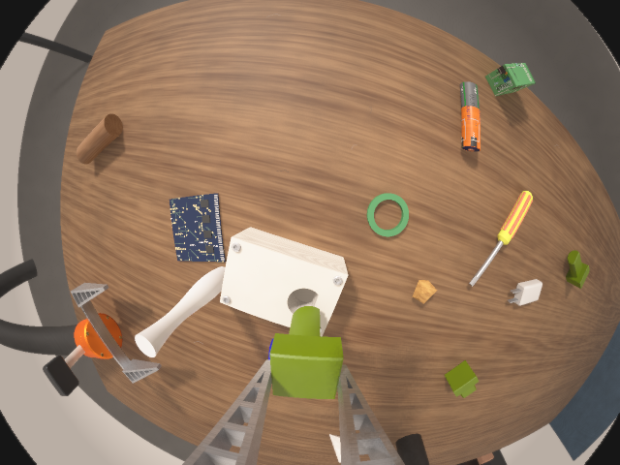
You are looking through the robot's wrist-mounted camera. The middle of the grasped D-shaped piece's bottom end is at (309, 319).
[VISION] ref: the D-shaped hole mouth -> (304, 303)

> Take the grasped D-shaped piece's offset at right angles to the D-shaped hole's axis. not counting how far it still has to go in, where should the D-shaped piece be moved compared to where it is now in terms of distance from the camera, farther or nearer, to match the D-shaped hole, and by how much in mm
nearer, 9.1 mm
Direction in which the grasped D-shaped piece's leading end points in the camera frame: [0.03, -0.24, 0.97]
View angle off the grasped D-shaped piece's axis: 34°
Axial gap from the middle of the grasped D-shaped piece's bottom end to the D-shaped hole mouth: 5.5 mm
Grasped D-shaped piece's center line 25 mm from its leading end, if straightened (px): (306, 341)
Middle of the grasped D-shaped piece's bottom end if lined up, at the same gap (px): (303, 307)
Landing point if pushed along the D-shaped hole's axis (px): (309, 315)
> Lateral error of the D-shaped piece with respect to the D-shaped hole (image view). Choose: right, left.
Right
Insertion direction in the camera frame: [0.06, -0.23, 0.97]
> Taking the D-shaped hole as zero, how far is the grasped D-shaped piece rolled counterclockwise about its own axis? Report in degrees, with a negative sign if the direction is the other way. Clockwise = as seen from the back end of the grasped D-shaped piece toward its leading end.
14
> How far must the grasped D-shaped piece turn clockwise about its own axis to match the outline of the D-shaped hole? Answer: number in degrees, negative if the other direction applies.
14
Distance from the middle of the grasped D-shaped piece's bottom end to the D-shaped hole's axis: 10.3 mm
